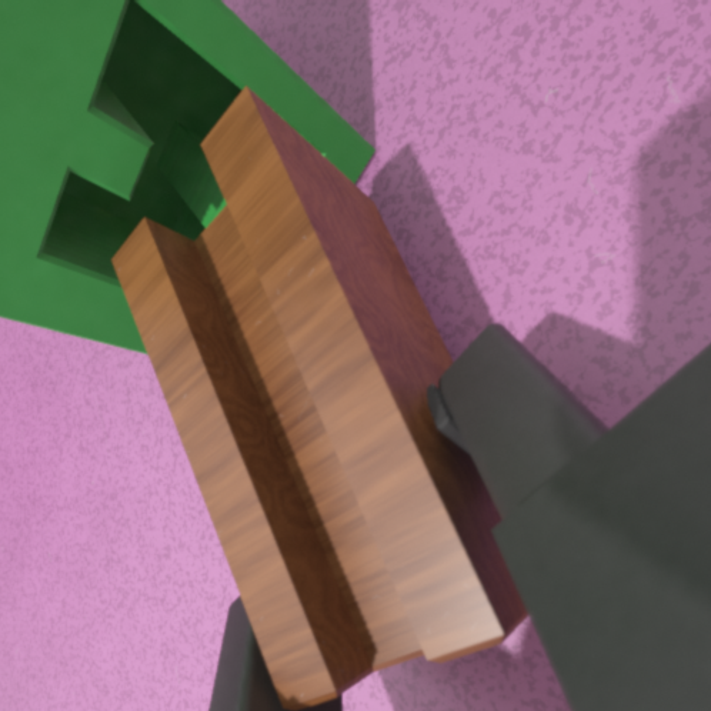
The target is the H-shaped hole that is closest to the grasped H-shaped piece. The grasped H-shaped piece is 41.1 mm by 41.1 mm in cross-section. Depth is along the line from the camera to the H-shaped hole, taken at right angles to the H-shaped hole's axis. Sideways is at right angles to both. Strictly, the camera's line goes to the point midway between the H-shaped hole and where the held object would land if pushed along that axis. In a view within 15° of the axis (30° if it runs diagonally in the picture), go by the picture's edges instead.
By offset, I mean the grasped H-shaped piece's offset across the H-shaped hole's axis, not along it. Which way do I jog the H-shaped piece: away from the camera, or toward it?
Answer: toward
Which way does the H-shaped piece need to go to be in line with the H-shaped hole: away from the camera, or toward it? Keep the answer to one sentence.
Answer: It needs to go toward the camera.
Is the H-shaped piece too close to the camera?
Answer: No.
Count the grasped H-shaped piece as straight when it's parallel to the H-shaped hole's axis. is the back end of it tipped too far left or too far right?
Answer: left
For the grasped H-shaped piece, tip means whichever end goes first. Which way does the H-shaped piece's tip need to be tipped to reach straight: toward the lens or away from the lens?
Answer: Away from the lens, by 11°.
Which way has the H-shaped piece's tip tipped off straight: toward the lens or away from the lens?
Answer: Toward the lens, by 11°.
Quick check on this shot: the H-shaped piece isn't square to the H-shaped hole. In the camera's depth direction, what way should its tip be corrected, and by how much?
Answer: Away from the camera, 11°
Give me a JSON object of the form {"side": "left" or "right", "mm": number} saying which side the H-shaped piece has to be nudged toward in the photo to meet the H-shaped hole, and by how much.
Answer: {"side": "left", "mm": 7}
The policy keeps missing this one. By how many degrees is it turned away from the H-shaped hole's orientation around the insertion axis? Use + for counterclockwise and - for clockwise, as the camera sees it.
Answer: -3°
